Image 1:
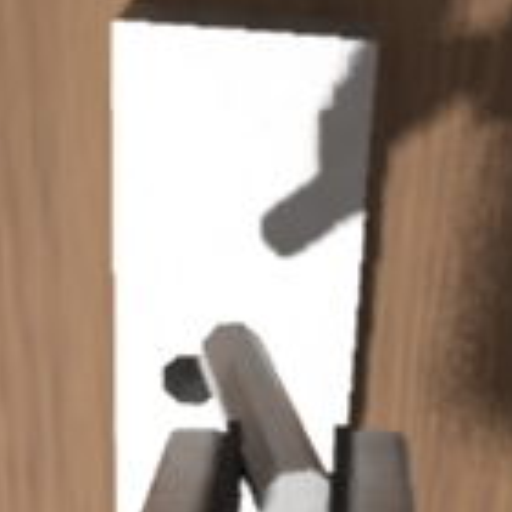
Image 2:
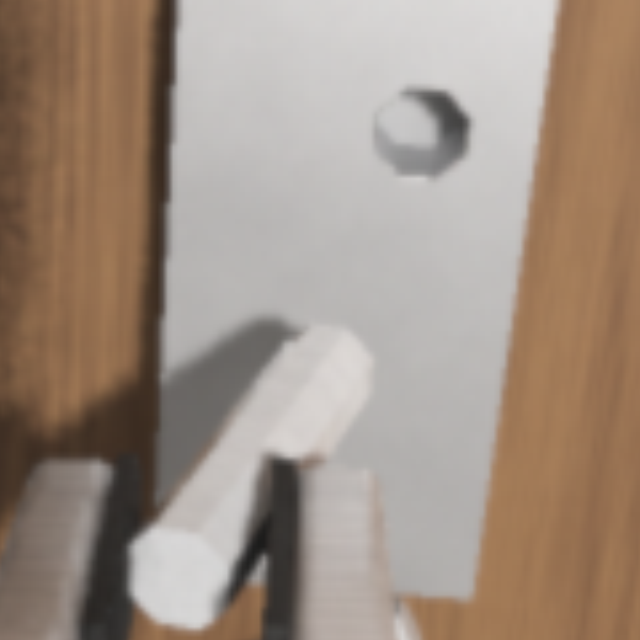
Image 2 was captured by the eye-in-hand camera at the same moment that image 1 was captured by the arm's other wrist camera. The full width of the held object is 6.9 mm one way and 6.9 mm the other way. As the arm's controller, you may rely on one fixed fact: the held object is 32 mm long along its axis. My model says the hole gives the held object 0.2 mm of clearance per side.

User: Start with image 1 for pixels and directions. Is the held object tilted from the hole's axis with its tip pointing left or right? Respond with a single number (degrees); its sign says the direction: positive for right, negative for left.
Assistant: -16.3
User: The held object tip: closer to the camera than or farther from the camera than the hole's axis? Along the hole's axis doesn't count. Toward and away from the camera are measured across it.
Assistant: closer
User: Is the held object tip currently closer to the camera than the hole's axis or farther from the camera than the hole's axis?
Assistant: closer
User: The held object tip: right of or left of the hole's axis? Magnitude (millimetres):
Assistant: right, 4 mm
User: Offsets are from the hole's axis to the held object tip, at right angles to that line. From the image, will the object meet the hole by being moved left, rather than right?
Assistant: Yes
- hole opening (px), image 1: (190, 380)
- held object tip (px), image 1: (230, 349)
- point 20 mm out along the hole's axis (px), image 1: (167, 461)
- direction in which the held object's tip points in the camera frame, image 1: [-0.25, -0.47, 0.84]
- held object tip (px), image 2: (327, 368)
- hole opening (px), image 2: (422, 134)
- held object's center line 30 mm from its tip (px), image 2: (186, 565)
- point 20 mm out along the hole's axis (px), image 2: (432, 230)
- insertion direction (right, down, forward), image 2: [0.04, -0.47, 0.88]
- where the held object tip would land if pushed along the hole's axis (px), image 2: (328, 278)
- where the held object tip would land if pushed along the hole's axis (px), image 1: (244, 288)
